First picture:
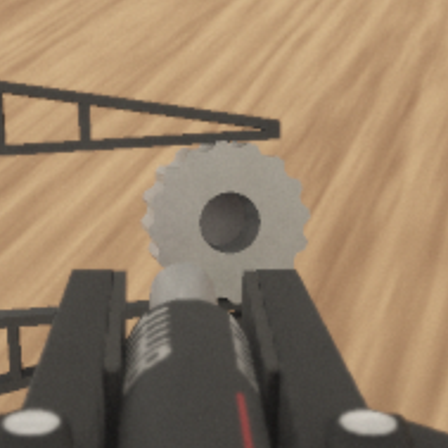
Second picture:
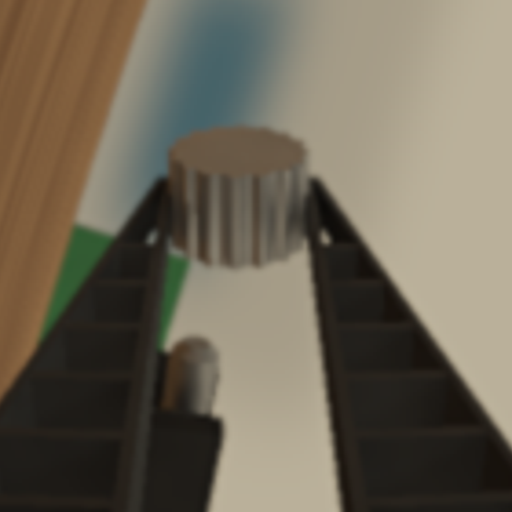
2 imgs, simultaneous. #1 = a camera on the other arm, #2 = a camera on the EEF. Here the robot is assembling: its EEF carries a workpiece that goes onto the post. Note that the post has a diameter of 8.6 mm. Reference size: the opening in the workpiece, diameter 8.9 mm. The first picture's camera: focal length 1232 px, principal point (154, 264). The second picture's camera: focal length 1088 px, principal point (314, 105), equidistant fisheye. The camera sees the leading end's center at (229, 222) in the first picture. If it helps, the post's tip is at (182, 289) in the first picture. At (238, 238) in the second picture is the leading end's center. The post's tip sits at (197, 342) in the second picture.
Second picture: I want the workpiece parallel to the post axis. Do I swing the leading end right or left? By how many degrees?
11 degrees left
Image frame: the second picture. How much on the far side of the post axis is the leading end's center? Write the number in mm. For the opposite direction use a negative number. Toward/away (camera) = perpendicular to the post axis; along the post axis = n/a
7.7
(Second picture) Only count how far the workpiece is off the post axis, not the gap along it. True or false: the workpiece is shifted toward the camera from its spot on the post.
False
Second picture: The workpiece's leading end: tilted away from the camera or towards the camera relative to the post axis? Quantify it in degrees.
6 degrees away
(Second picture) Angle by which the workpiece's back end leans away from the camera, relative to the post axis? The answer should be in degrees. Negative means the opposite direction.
-6
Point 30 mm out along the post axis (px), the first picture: (178, 228)
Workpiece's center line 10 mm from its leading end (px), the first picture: (220, 218)
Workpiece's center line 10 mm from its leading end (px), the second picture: (238, 185)
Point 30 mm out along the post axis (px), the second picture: (230, 181)
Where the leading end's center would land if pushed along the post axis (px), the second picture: (220, 327)
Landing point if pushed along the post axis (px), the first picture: (237, 258)
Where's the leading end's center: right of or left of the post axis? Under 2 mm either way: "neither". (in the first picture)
Right
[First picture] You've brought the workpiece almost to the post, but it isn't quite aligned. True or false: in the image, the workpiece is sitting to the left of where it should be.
False
